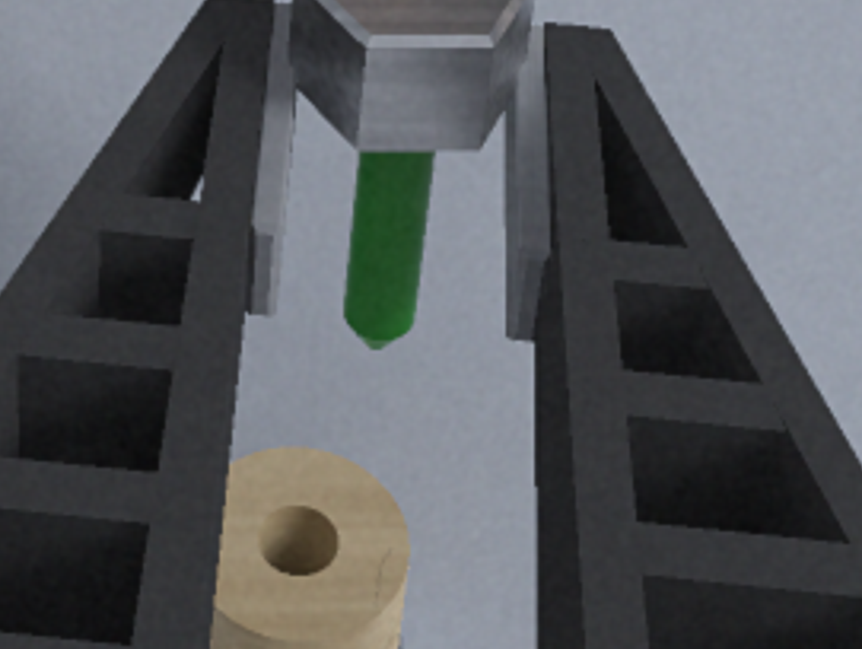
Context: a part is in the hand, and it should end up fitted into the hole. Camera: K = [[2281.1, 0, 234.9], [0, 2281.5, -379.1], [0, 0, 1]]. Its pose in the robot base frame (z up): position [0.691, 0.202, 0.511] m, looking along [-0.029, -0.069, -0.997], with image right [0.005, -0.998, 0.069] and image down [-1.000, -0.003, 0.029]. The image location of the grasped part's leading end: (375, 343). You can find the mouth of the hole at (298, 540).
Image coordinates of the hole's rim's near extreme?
(294, 575)
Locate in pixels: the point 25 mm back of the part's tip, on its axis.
(409, 39)
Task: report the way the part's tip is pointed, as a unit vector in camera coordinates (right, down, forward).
[-0.05, 0.87, 0.50]
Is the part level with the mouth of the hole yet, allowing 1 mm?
No
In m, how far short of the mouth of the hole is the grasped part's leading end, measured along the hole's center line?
0.0159 m
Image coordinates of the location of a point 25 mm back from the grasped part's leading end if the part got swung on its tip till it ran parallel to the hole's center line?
(406, 48)
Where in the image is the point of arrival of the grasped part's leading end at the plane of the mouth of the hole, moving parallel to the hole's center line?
(358, 505)
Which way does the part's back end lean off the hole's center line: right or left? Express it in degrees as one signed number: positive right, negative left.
0
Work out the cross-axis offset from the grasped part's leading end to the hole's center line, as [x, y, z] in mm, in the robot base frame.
[-1.3, 4.3, 2.2]
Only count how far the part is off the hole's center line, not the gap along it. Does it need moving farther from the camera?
No.
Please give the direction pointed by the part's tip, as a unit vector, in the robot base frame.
[-0.88, 0.01, -0.48]
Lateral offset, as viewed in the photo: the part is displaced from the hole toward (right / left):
Right
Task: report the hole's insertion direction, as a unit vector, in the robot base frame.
[-0.86, 0.00, -0.50]
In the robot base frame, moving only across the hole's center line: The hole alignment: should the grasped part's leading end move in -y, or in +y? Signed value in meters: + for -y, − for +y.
-0.0043
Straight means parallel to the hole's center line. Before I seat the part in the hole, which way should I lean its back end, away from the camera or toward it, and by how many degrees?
Toward the camera, by 2 degrees.
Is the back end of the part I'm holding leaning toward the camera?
No.
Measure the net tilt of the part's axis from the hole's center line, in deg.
2 deg
